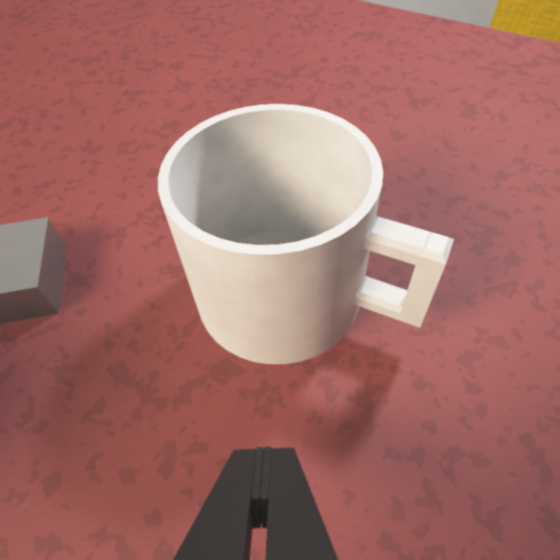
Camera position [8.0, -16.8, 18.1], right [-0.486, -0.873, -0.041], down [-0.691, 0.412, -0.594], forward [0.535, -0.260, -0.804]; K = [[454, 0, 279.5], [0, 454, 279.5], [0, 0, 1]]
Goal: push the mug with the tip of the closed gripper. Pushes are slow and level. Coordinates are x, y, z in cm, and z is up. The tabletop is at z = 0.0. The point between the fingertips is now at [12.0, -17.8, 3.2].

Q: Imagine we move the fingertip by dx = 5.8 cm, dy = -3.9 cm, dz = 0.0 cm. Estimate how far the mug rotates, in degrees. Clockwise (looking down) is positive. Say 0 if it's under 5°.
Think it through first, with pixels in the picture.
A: The push goes from [264, 459] to [283, 281].
In the picture, it goes mostly up.
The center of mass is at [287, 252].
The push's line passes through the center of mass.
Pushing up, through the center of mass, slides it with almost no turn.
Answer: 0

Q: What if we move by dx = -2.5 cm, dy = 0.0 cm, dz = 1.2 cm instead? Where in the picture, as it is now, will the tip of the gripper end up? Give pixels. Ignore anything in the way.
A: [306, 533]

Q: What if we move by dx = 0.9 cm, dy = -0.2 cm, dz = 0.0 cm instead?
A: [255, 431]
